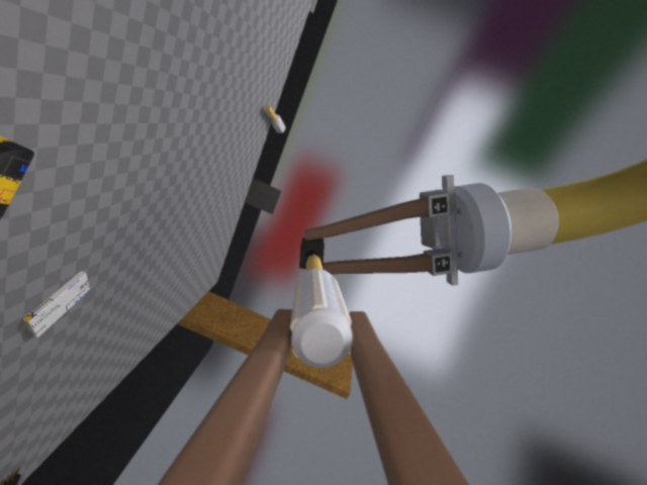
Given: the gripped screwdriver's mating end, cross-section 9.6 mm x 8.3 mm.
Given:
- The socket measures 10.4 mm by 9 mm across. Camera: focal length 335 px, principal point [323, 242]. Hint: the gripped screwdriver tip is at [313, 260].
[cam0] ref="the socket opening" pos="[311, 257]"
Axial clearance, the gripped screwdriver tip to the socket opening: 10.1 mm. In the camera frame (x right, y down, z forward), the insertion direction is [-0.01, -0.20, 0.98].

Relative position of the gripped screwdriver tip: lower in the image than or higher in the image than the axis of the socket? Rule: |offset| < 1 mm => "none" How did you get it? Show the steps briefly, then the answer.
Tip at [313, 260], socket at [311, 257]
Gap along the axis ≈ 10.1 mm
Pushed straight in, it lands at [313, 257]
Its miss has a component of 0.1 px toward the bottom of the picture
Scale that way ≈ 1.35 px/mm
Offset = 0.1 / 1.35 = 0.1 mm
Answer: none
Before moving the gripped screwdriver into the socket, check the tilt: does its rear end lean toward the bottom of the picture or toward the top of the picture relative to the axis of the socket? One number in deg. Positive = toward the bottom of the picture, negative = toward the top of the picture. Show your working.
Tip at [313, 260]
50 mm back along its center line: [315, 278]
If it were straight, that would be at [311, 283]
The difference has a component of 5.4 px toward the top of the picture
At about 1.77 px/mm, that's 5.4 / 1.77 = 3.1 mm
Its rear end leans asin(3.1 / 50) = 4° that way, so its tip points toward the bottom of the picture
Answer: -4
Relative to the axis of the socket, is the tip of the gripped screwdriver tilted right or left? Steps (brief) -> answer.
Tip at [313, 260]
50 mm back along its center line: [315, 278]
If it were straight, that would be at [311, 283]
The difference has a component of 4.2 px right
At about 1.85 px/mm, that's 4.2 / 1.85 = 2.3 mm
Its rear end leans asin(2.3 / 50) = 3° that way, so its tip points left
Answer: left
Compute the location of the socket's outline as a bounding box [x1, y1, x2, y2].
[305, 250, 318, 263]
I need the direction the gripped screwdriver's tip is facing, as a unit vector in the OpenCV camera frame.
[-0.05, -0.14, 0.99]
